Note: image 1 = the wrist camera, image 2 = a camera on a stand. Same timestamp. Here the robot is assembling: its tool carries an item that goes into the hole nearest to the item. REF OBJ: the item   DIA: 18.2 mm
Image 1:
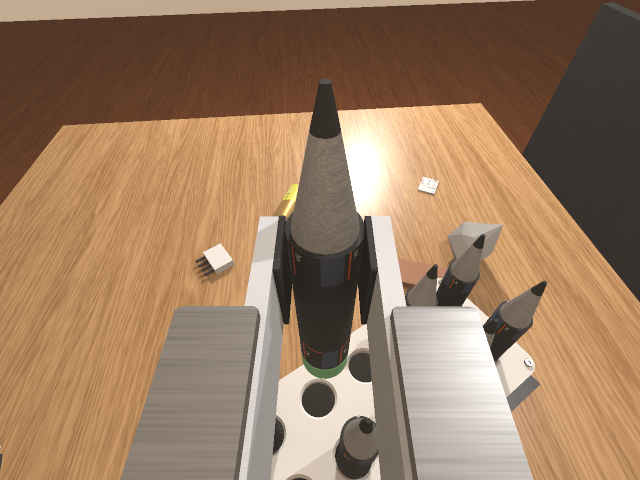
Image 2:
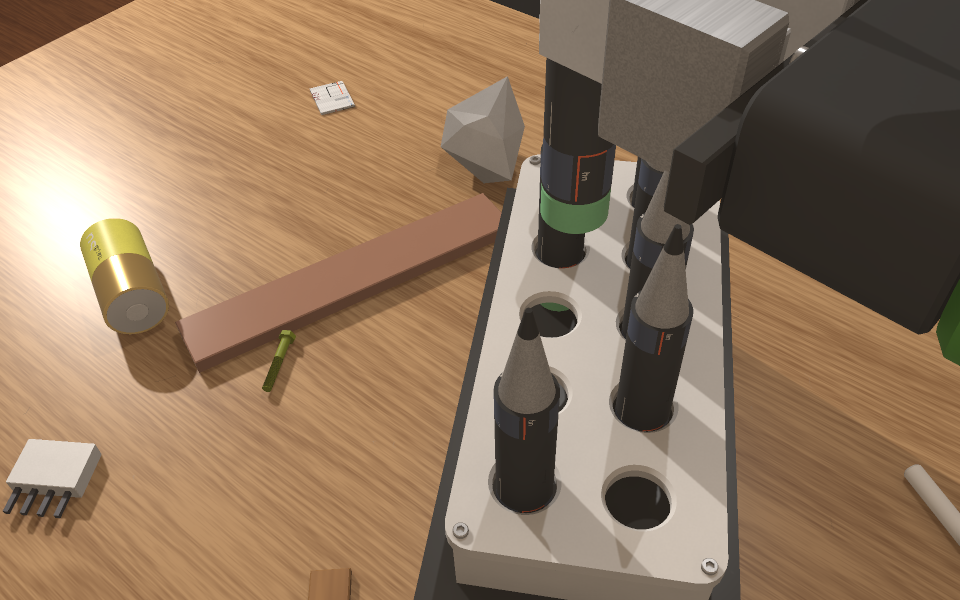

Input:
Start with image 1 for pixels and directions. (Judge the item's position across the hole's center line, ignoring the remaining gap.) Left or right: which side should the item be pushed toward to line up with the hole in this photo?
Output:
left
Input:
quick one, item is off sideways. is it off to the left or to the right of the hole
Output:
to the right
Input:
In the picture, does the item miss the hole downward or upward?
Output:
It misses downward in the picture.
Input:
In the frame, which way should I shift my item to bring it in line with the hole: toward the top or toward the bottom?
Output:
top
